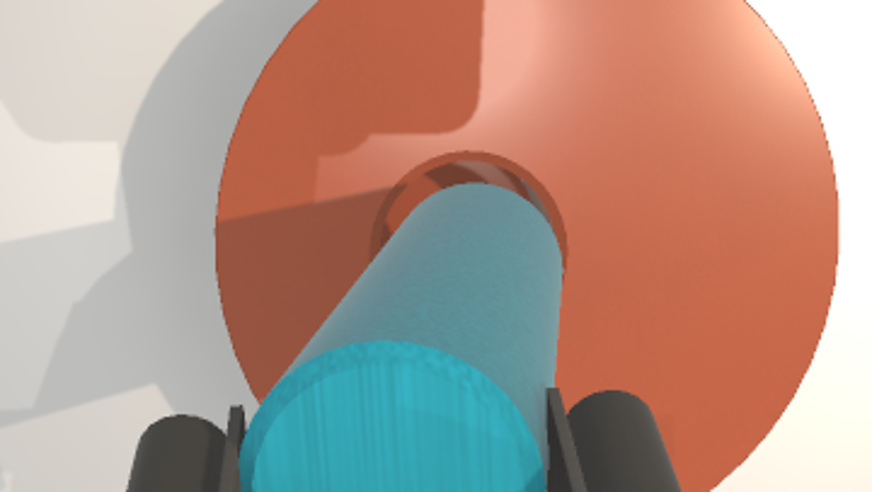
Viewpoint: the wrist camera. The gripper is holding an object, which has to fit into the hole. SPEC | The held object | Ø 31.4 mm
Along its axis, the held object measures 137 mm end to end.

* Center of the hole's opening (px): (469, 254)
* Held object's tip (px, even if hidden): (476, 270)
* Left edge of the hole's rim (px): (380, 255)
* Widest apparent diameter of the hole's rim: 182 px
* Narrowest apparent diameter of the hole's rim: 176 px
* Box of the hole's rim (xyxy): [380, 162, 556, 343]
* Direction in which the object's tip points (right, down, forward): [0.06, -0.38, 0.92]
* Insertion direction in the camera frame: [-0.08, -0.37, 0.93]
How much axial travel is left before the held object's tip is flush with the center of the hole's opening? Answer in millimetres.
Hard to tell when looking along the axis: about 3 to 35 mm. A side view would settle it.
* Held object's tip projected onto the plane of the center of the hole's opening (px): (468, 254)
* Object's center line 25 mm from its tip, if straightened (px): (487, 293)
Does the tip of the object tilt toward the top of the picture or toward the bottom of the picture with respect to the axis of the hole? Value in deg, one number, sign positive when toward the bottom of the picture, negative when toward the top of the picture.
-1
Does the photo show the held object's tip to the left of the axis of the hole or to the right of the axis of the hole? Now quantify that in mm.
Left, 0.1 mm
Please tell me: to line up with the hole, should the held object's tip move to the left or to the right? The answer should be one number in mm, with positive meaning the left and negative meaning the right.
-0.1
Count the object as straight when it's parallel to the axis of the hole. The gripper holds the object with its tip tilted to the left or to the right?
The tip is tilted to the right.
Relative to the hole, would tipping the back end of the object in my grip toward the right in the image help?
Yes
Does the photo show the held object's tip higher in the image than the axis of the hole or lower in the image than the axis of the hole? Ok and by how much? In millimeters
Higher, 0.1 mm
